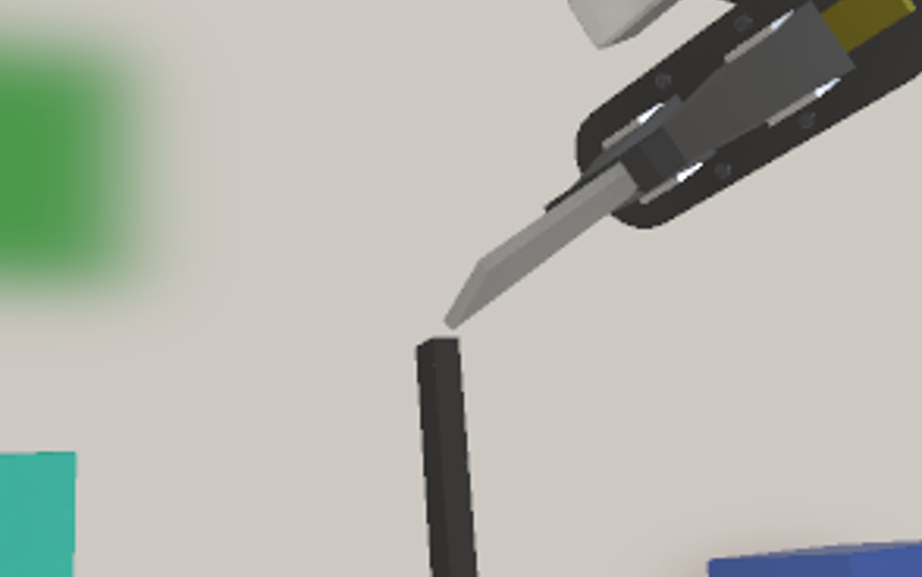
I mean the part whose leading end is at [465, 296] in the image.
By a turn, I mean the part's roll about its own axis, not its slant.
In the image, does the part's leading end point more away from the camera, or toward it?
toward
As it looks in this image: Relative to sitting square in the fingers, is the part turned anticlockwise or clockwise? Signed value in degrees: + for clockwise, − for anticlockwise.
-18
